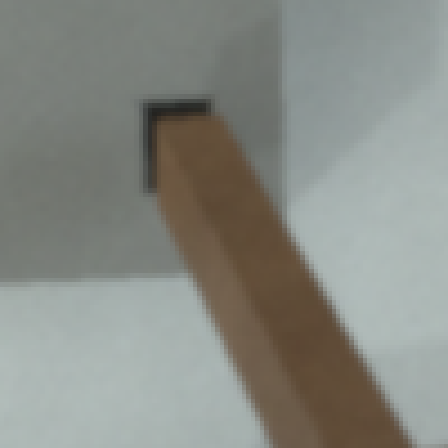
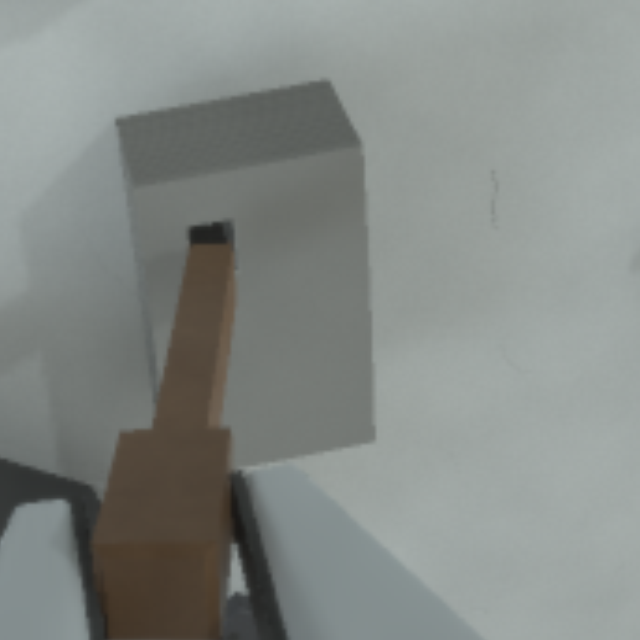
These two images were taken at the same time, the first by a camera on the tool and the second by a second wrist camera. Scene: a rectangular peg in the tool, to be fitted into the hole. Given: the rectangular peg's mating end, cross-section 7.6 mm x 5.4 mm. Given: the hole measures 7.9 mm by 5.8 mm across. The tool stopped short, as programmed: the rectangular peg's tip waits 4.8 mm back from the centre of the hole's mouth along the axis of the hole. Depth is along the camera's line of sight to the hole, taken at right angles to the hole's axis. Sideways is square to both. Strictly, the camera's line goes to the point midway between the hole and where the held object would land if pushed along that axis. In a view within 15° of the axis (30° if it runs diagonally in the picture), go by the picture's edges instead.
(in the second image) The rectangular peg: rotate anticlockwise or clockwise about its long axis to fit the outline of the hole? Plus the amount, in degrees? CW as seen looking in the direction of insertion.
Anticlockwise, 2°

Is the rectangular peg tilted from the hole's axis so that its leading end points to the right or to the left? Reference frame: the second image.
Right

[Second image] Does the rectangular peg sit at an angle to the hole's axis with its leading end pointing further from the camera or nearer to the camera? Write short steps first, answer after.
Leading end at (213, 272)
50 mm back along its center line: (180, 466)
If it were straight, that would be at (295, 544)
The difference has a component of 91.6 px nearer to the camera
At about 7.15 px/mm, that's 91.6 / 7.15 = 12.8 mm
Its back end leans asin(12.8 / 50) = 15° that way, so its leading end points further from the camera
Answer: Further

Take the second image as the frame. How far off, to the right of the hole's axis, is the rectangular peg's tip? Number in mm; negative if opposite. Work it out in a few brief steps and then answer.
Leading end at (213, 272), hole at (213, 250)
Gap along the axis ≈ 4.8 mm
Pushed straight in, it lands at (206, 251)
Its miss has a component of 6.6 px to the left
Scale that way ≈ 7.9 px/mm
Offset = 6.6 / 7.9 = 0.8 mm
Answer: -0.8

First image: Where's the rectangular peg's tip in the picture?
(188, 159)

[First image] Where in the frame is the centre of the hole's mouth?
(178, 146)

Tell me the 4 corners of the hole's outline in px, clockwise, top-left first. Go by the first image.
(141, 102), (210, 98), (214, 191), (146, 194)

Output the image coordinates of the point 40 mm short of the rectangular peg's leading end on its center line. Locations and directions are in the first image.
(325, 420)

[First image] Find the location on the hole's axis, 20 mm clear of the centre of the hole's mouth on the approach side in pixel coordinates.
(178, 205)

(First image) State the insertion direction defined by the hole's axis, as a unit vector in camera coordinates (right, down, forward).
[0.04, -0.36, 0.93]

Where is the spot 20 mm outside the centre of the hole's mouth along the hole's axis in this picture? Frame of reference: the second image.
(242, 342)

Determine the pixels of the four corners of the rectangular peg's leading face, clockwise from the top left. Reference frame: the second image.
(189, 245), (232, 242), (236, 298), (193, 300)

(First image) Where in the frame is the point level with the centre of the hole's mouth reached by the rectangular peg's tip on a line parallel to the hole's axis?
(188, 147)

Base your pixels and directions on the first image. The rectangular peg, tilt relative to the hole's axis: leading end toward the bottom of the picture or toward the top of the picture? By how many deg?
Up, 12°

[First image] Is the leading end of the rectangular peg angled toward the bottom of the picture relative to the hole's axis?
No
